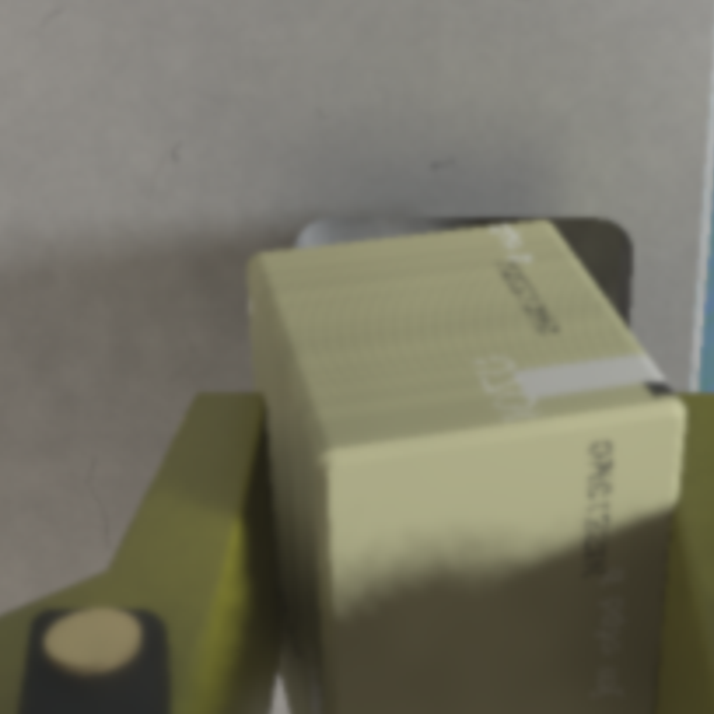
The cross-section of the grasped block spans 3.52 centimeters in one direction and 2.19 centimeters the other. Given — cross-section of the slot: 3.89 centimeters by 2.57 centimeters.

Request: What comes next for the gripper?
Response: Tilt the grasped block's tail end 15° left and 3° towards the camera, pivoting on its leading end. Shift the grasped block 4.6 mm right and 4.6 mm away from the camera. Then push it straight in.

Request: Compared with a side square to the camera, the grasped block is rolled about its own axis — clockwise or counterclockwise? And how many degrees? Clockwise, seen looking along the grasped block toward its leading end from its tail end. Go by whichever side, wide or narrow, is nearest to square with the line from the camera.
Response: 19° clockwise

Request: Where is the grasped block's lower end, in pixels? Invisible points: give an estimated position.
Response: (404, 443)

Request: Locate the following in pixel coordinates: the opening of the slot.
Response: (464, 441)

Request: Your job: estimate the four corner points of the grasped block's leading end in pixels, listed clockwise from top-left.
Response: (253, 257), (543, 224), (529, 598), (278, 642)

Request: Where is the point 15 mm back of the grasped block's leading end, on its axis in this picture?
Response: (456, 565)

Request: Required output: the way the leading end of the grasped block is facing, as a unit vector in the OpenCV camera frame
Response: [-0.26, -0.49, 0.83]

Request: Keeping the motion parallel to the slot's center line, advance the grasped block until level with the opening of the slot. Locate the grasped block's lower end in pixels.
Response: (407, 390)
